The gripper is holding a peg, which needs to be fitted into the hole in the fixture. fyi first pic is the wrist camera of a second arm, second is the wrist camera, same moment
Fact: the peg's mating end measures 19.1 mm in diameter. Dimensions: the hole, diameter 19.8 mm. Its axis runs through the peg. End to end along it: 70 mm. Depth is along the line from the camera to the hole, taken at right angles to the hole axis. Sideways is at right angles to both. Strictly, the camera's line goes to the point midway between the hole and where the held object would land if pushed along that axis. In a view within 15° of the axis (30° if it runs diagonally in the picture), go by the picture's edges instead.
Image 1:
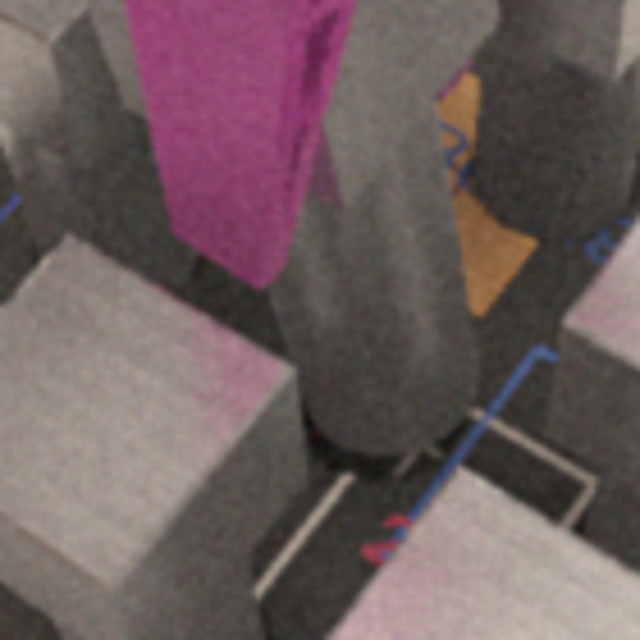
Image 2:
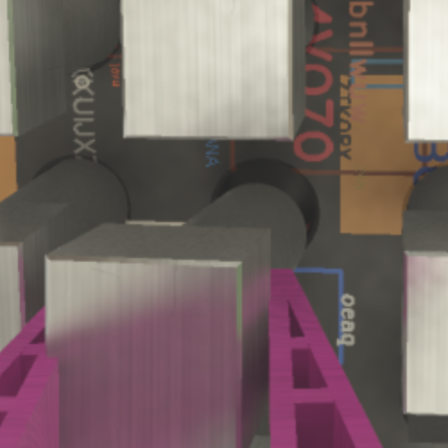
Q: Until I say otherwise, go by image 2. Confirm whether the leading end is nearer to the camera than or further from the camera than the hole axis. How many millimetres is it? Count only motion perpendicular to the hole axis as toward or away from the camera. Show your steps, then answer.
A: Image 2: leading end at (256, 234), hole at (264, 211)
Image 1: leading end at (391, 376), hole at (379, 394)
Let g be the gap along the axis, d the offset away from image 2's camera, and s the offset to the right in image 2
s ≈ 0.3 mm
In image 2 it looks 4.4 mm out along the axis: 0.31 g + 0.95 d = 4.4
In image 1 it looks 1.9 mm out along the axis: 0.49 g - 0.76 d + 0.42 s = 1.9
Solving: g = 7.2 mm, d = 2.3 mm
Answer: 2.3 mm further
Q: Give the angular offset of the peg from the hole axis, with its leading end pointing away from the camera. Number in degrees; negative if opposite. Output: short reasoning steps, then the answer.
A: Leading end at (256, 234)
50 mm back along its center line: (186, 310)
If it were straight, that would be at (202, 351)
The difference has a component of 29.8 px nearer to the camera
At about 7.08 px/mm, that's 29.8 / 7.08 = 4.2 mm
Its back end leans asin(4.2 / 50) = 5° that way, so its leading end points further from the camera
Answer: 5
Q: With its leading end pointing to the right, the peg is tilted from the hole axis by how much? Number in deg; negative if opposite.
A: 5
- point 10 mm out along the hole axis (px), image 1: (377, 349)
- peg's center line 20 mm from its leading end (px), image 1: (364, 270)
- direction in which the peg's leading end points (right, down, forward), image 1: [0.21, 0.52, 0.83]
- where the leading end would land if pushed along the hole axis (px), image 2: (261, 222)
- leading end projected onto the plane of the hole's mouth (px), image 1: (391, 408)
